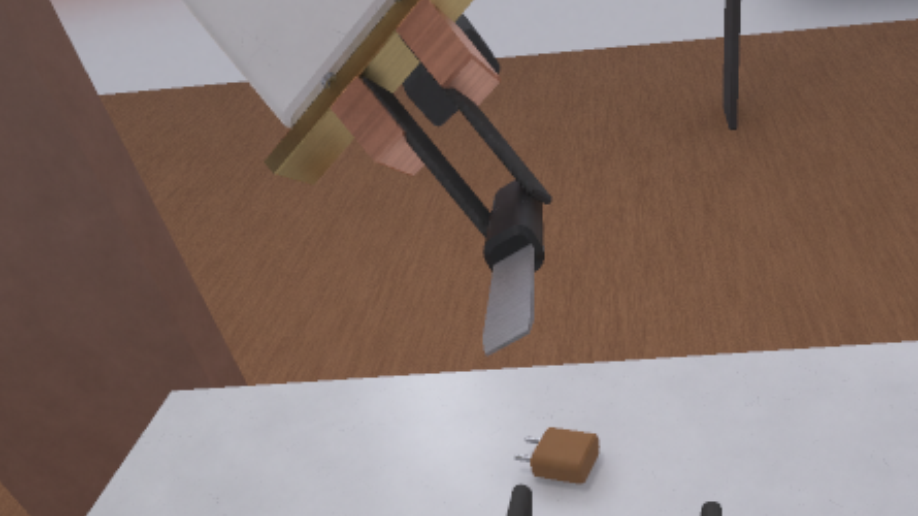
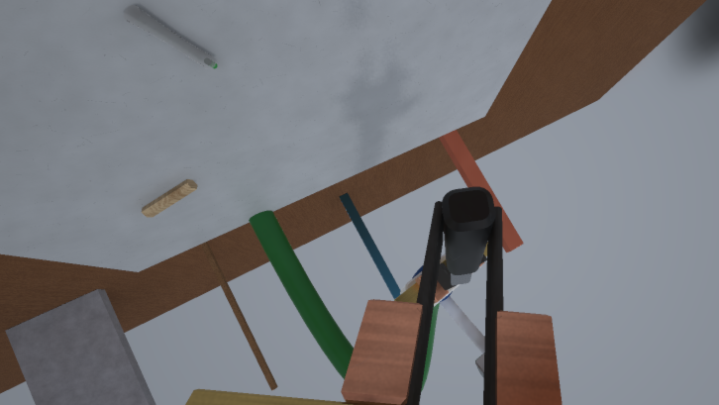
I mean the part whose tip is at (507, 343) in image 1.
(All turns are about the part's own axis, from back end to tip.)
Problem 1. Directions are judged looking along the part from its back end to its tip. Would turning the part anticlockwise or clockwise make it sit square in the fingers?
clockwise
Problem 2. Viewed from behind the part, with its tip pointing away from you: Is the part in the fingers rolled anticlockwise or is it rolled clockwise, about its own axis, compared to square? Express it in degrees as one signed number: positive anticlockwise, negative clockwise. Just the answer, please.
14
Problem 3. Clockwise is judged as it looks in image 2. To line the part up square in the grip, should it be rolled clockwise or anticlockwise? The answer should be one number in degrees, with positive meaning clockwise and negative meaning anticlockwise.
14
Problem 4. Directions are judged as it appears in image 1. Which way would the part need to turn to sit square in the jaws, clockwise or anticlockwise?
anticlockwise
